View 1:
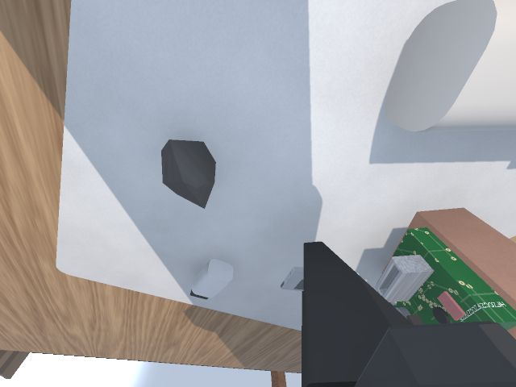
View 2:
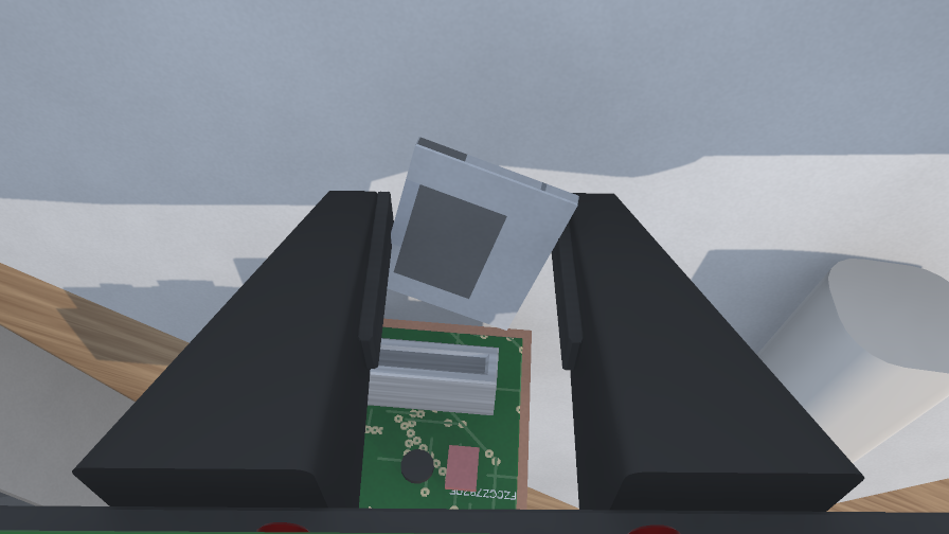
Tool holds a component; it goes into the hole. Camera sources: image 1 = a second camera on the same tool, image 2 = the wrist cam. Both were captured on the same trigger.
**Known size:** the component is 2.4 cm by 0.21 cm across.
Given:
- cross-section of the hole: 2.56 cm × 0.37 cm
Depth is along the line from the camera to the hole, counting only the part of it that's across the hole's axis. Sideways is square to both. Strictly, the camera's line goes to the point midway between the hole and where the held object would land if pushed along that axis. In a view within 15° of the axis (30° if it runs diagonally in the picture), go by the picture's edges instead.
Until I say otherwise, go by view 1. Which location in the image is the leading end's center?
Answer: [346, 284]
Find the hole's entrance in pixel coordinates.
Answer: [387, 280]
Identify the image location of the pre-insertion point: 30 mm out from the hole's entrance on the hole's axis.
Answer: [330, 284]
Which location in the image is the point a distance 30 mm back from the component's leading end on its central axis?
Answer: [290, 279]
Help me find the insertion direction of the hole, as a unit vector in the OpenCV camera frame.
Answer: [0.99, -0.10, -0.05]
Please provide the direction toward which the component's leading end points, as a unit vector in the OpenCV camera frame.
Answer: [0.99, 0.13, 0.07]
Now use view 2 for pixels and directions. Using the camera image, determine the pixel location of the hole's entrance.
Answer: [423, 358]
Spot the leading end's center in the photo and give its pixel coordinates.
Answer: [443, 304]
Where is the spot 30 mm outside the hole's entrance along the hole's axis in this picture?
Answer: [417, 265]
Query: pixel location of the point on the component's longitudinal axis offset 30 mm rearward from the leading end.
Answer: [494, 180]
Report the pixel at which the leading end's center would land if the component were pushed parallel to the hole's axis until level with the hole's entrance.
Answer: [444, 372]
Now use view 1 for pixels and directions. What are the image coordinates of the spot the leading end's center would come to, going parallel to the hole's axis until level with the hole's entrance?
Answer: [393, 281]
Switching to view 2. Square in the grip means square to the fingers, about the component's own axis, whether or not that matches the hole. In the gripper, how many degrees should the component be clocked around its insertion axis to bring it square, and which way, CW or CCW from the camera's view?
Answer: 12.0° CCW
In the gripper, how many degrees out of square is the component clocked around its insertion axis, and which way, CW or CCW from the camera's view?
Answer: 12.0° CW
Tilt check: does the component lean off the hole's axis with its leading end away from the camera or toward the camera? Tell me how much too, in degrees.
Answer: 0.0 deg
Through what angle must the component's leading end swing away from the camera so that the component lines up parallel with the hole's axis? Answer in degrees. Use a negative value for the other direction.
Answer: 0.0
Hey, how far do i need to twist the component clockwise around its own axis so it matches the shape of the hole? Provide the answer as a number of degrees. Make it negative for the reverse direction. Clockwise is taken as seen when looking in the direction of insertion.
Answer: -7.9
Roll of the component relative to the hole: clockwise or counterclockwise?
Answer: Clockwise
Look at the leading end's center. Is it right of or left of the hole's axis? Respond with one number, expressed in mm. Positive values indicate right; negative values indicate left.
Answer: +4.2
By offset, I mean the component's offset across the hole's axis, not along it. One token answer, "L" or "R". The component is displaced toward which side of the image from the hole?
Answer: R
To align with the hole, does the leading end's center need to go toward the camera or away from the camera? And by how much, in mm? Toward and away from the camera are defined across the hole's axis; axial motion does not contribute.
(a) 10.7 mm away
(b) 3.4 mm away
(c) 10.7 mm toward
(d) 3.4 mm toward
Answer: b
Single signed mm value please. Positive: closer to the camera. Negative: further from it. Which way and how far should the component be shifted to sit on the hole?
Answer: -3.4
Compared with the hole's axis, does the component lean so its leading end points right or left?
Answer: Left
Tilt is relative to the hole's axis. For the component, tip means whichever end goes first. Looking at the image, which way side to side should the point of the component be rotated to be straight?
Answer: Right
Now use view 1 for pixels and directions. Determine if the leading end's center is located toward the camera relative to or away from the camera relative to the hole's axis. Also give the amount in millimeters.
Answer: Toward, 5.4 mm
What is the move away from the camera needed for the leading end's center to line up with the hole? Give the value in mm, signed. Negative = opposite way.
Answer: +5.4
